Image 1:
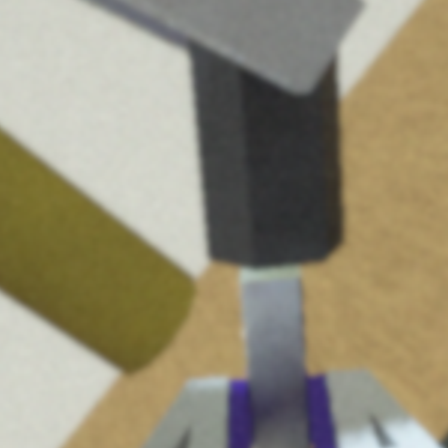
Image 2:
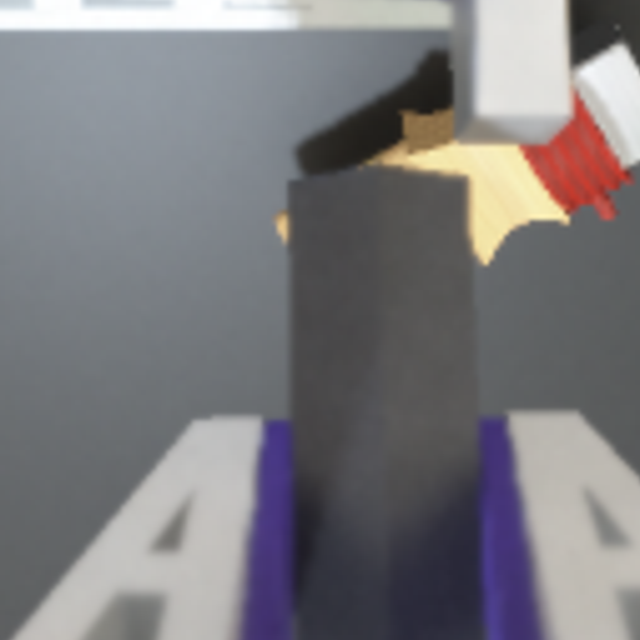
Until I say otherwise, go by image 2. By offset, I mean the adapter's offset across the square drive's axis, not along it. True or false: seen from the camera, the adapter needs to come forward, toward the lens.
False
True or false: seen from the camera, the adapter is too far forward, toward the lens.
True
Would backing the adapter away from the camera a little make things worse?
No
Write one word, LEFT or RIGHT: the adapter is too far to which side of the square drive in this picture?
LEFT
